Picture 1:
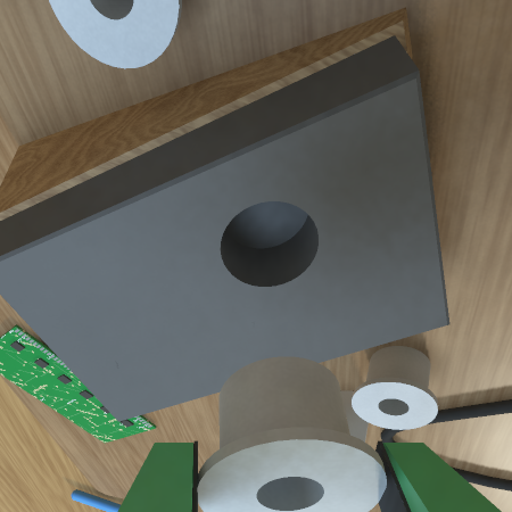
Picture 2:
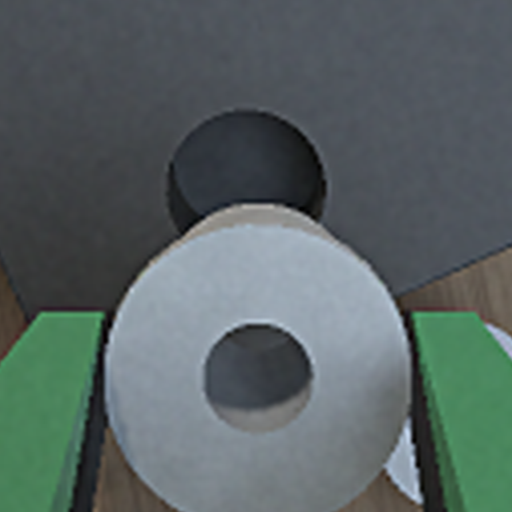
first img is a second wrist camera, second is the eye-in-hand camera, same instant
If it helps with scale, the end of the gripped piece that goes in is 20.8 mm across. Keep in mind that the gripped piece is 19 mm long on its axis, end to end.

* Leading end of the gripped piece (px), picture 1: (279, 399)
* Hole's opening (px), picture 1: (269, 247)
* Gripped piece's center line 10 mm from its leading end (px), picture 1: (284, 446)
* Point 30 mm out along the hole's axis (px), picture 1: (281, 339)
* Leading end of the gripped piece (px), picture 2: (258, 302)
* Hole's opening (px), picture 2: (246, 189)
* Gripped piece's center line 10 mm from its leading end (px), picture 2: (258, 340)
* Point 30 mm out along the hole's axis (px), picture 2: (243, 263)
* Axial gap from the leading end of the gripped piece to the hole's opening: 44.2 mm
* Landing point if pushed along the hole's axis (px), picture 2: (258, 183)
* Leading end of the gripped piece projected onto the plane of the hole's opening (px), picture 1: (261, 250)

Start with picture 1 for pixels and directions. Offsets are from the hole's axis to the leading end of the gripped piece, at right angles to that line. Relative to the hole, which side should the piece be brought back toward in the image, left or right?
Right

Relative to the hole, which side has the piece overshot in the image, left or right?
Left

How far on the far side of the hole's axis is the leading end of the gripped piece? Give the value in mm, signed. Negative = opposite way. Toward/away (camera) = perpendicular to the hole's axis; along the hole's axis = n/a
0.5
